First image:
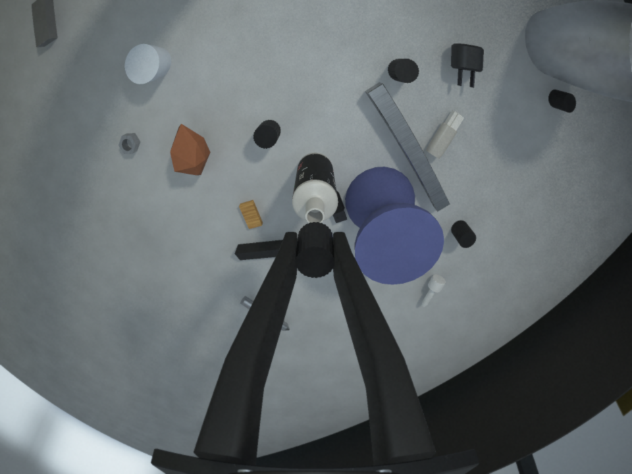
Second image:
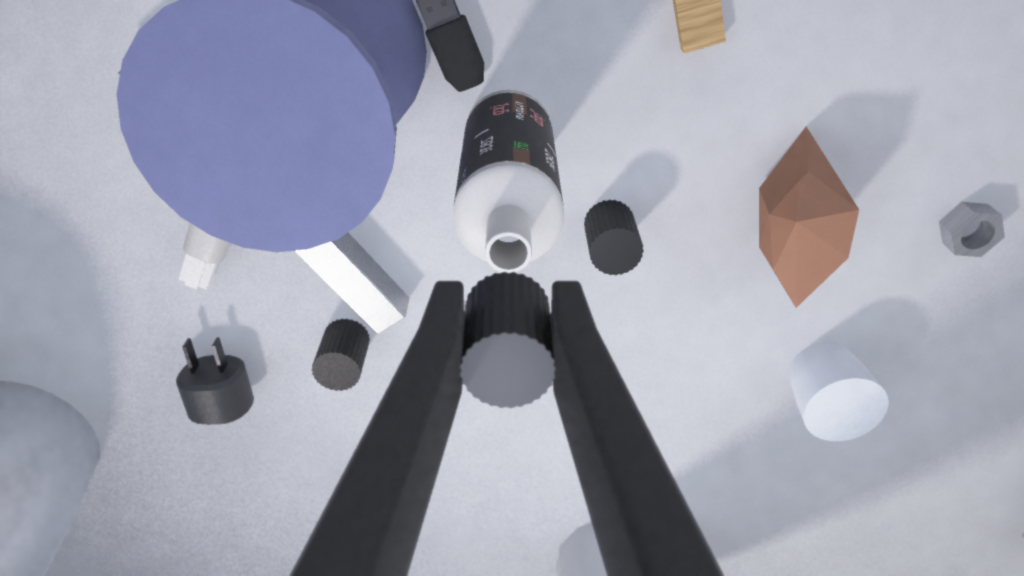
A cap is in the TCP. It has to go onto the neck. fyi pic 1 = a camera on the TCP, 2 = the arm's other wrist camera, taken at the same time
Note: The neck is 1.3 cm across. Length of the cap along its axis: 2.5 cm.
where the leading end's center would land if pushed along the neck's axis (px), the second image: (507, 255)
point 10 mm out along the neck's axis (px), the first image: (314, 224)
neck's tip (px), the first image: (314, 216)
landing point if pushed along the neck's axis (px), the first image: (315, 216)
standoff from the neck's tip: 26.0 mm
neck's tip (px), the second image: (508, 253)
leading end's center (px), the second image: (507, 307)
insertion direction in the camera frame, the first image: [0.00, -0.53, 0.85]
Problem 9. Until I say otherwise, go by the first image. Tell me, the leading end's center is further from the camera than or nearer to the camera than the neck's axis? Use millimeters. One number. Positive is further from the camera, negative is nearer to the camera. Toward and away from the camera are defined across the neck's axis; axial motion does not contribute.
-0.7
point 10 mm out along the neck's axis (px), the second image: (508, 271)
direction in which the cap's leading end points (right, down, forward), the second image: [-0.01, -0.53, 0.85]
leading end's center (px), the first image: (315, 237)
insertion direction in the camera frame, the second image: [0.00, -0.53, 0.85]
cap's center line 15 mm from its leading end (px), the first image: (315, 251)
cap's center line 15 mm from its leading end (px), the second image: (507, 343)
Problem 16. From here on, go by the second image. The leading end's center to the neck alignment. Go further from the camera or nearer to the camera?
nearer
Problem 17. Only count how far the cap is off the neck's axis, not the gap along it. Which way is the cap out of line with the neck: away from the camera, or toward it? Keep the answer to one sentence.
It is out of line away from the camera.
